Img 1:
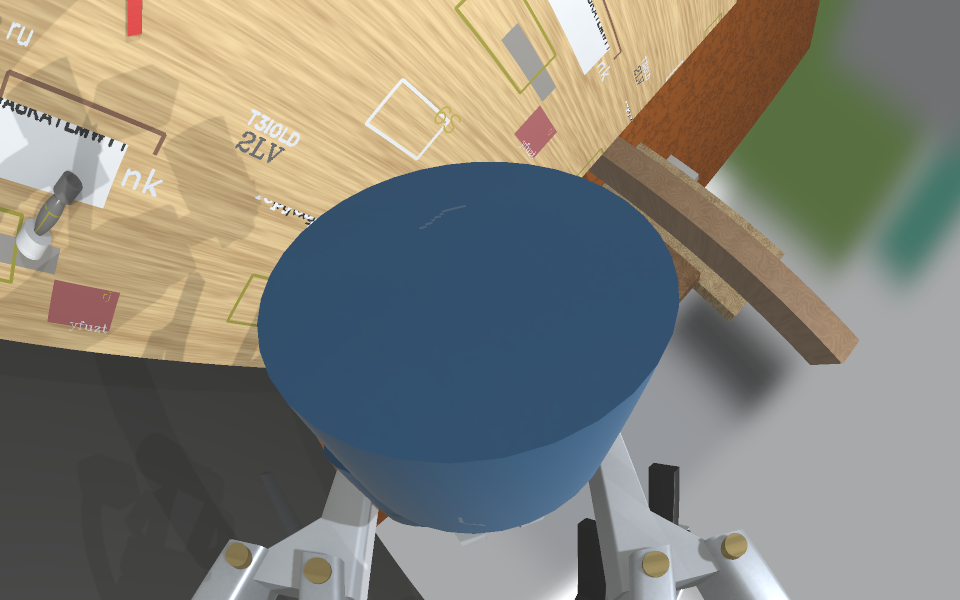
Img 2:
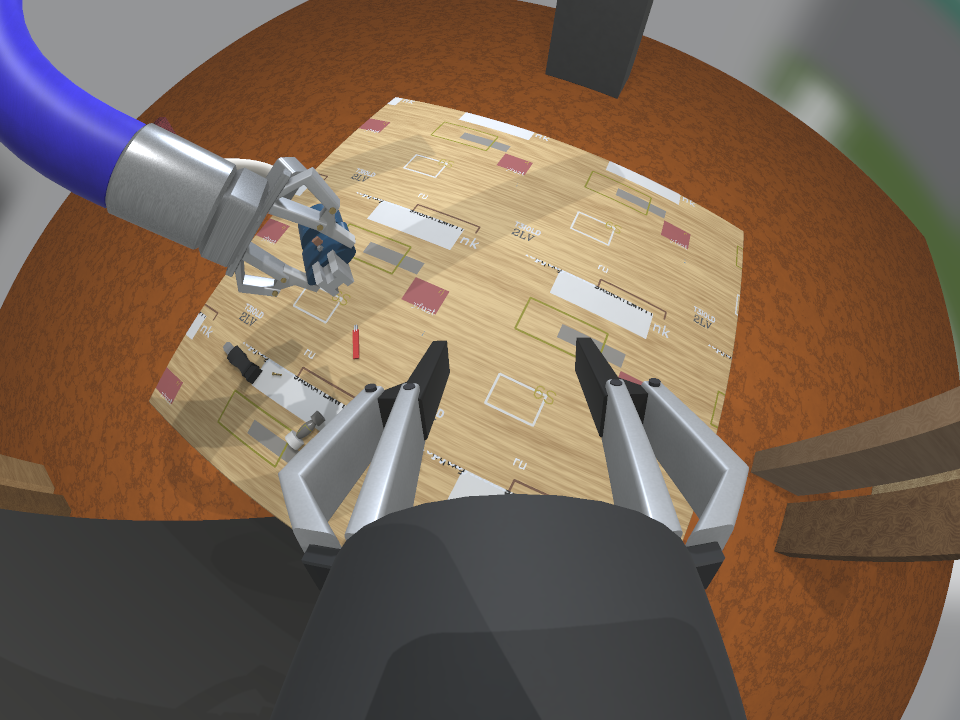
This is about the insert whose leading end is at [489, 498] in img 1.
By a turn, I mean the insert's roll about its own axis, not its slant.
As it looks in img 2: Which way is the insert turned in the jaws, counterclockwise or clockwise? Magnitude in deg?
Clockwise, 18.8°

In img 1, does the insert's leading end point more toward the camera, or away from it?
Away
